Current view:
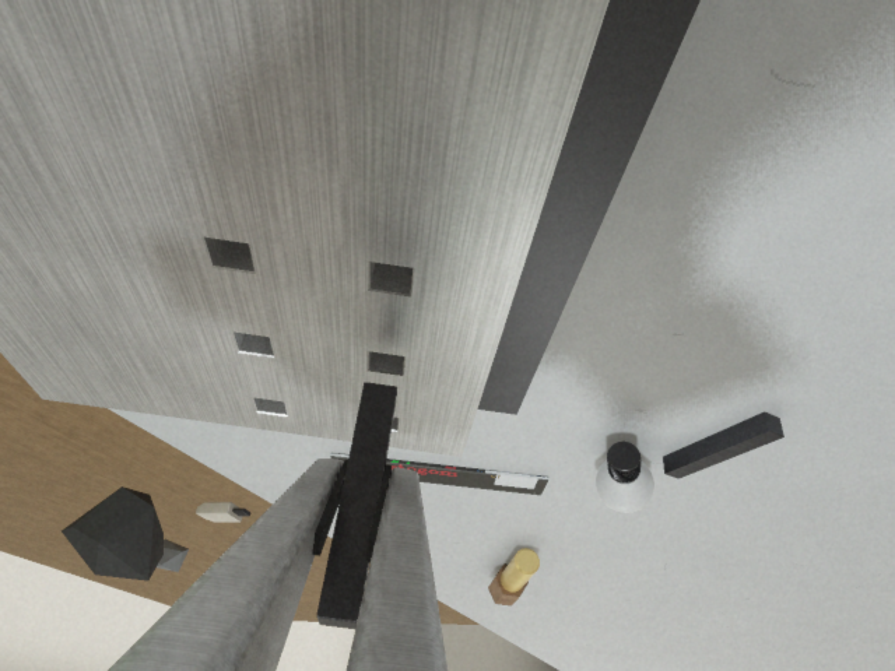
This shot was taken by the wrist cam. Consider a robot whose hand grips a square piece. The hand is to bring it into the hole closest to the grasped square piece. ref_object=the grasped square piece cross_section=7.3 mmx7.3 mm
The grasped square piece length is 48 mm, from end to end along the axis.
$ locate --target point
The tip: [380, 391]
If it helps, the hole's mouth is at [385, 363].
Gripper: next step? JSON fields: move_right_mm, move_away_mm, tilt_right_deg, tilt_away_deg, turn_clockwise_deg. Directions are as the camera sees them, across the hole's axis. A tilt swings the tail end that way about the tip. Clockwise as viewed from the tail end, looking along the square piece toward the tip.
{"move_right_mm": 0.0, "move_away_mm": 0.3, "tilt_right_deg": 0, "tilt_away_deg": 0, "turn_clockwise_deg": 0}
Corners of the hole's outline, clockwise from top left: [368, 352], [404, 357], [402, 375], [368, 370]
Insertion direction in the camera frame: [0.10, -0.81, 0.57]
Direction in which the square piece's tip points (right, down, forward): [0.10, -0.81, 0.57]
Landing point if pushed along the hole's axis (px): [385, 363]
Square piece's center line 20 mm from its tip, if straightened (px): [364, 477]
